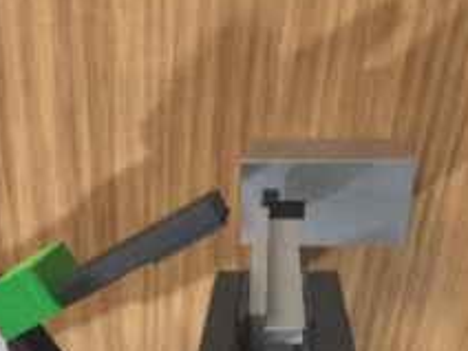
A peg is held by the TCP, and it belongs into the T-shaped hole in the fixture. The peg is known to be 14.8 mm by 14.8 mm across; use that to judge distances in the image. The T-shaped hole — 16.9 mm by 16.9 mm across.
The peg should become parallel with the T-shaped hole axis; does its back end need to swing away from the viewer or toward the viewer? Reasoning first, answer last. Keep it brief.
Tip at (275, 226)
50 mm back along its center line: (276, 292)
If it were straight, that would be at (274, 284)
The difference has a component of 8.3 px away from the viewer
At about 3.03 px/mm, that's 8.3 / 3.03 = 2.7 mm
Its back end leans asin(2.7 / 50) = 3° that way, so its tip points toward the viewer
Answer: toward
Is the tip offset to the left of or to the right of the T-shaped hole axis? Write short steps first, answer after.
Tip at (275, 226), T-shaped hole at (283, 210)
Gap along the axis ≈ 11.9 mm
Pushed straight in, it lands at (275, 215)
Its miss has a component of 8.0 px to the left
Scale that way ≈ 2.57 px/mm
Offset = 8.0 / 2.57 = 3.1 mm
Answer: left
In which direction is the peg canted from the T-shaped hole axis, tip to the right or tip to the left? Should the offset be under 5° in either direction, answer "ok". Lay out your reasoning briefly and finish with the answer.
Tip at (275, 226)
50 mm back along its center line: (276, 292)
If it were straight, that would be at (274, 284)
The difference has a component of 1.2 px to the right
At about 3.38 px/mm, that's 1.2 / 3.38 = 0.4 mm
Its back end leans asin(0.4 / 50) = 0° that way
Answer: ok
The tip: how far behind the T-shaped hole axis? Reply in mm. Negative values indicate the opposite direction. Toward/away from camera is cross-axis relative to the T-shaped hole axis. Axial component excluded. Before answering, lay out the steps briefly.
Tip at (275, 226), T-shaped hole at (283, 210)
Gap along the axis ≈ 11.9 mm
Pushed straight in, it lands at (275, 215)
Its miss has a component of 5.0 px away from the viewer
Scale that way ≈ 2.48 px/mm
Offset = 5.0 / 2.48 = 2.0 mm
Answer: 2.0
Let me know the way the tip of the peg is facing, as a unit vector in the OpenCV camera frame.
[0.06, -0.54, 0.84]
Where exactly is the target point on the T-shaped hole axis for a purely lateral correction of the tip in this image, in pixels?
(284, 220)
